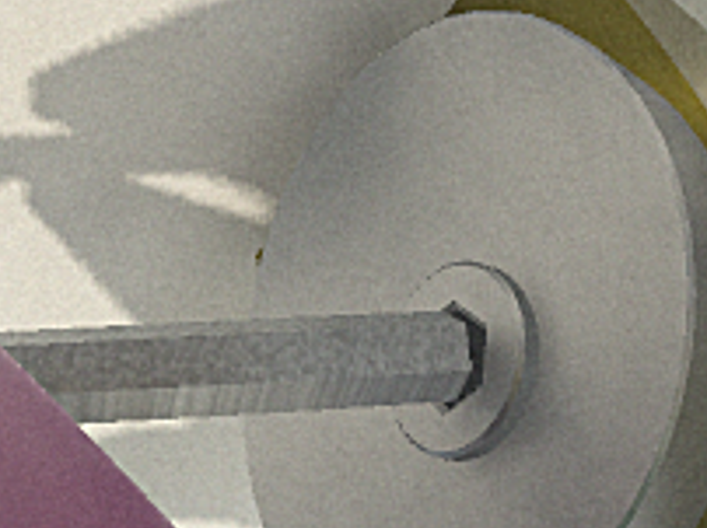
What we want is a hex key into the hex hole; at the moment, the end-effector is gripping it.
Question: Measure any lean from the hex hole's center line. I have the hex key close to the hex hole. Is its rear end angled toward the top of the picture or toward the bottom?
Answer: Bottom
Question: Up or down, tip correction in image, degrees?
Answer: Down 15°
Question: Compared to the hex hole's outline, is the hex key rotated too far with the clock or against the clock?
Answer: against
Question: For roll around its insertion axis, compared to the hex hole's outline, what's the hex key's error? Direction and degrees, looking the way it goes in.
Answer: Counterclockwise 8°
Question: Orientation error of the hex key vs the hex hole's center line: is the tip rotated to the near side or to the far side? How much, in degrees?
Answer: near side, 15°
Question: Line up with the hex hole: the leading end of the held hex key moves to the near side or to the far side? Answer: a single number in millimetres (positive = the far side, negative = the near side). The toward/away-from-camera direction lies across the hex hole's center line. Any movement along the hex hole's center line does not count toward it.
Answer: 1.5
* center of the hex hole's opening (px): (449, 357)
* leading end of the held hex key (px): (454, 355)
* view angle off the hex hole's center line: 44°
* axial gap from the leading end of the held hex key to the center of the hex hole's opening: 1.1 mm
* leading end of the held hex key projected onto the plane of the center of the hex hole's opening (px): (463, 358)
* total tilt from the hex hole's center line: 21°
